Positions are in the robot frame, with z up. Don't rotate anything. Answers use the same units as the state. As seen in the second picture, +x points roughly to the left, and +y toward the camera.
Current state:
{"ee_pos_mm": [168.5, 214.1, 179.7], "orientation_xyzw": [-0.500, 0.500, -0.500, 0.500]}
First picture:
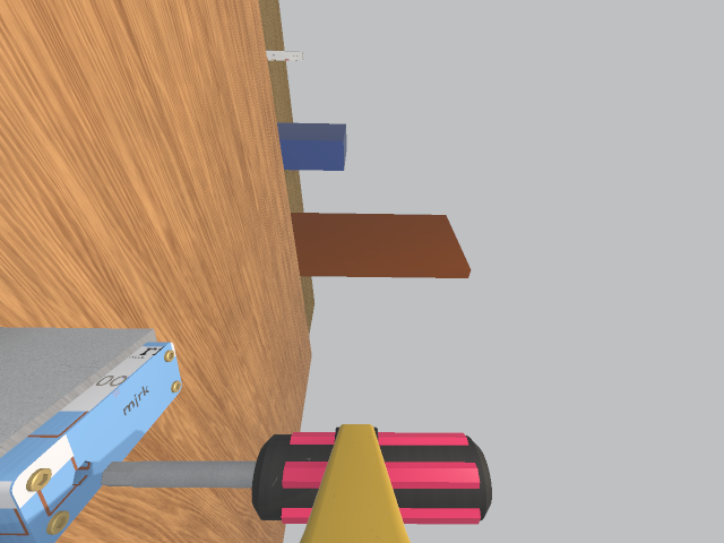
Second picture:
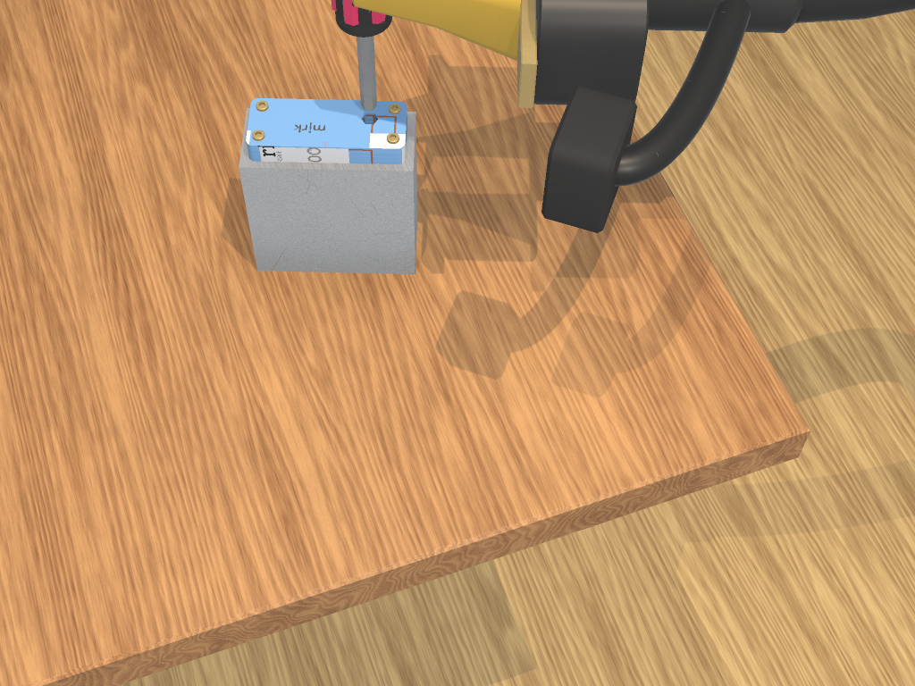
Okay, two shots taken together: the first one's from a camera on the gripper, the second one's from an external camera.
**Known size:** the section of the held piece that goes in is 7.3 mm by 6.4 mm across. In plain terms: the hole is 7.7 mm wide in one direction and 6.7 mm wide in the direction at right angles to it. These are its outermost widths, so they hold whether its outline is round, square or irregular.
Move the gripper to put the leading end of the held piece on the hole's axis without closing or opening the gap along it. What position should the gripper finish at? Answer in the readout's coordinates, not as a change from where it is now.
[168.5, 214.1, 179.7]
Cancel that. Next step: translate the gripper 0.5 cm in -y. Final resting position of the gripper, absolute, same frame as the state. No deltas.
[168.5, 209.1, 179.7]
